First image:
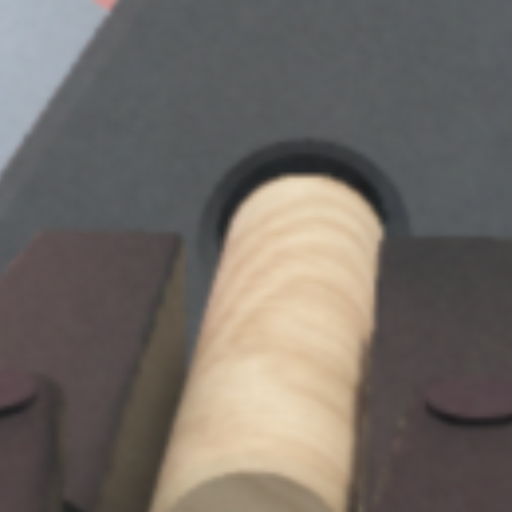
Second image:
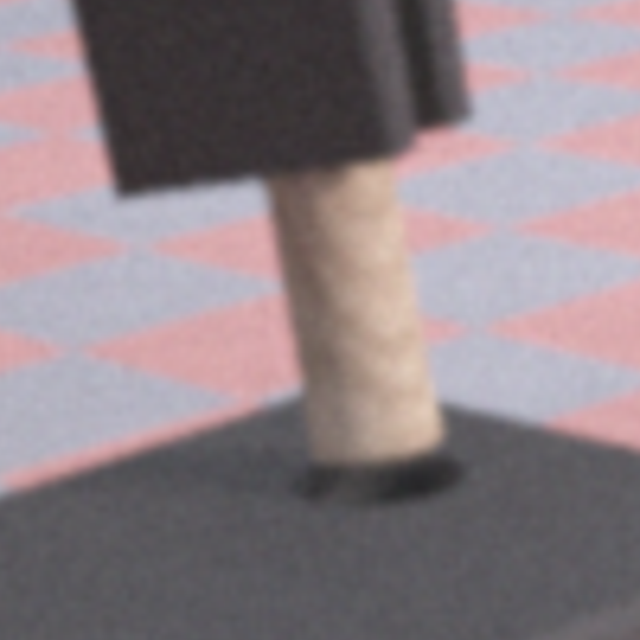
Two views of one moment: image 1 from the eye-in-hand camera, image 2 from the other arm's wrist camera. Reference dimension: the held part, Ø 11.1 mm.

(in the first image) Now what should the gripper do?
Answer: Tilt the held part's back end 5.7° right and 6.5° toward the top of the picture, pivoting on its tip. Then slide it straight in.
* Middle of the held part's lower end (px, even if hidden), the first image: (306, 248)
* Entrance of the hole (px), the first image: (305, 243)
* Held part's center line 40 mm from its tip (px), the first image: (262, 500)
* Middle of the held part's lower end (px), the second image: (378, 452)
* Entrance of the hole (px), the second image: (379, 478)
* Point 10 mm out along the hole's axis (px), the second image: (368, 367)
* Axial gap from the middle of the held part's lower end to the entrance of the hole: 2.4 mm
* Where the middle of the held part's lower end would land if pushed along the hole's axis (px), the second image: (381, 478)
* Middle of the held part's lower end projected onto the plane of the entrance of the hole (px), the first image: (305, 241)
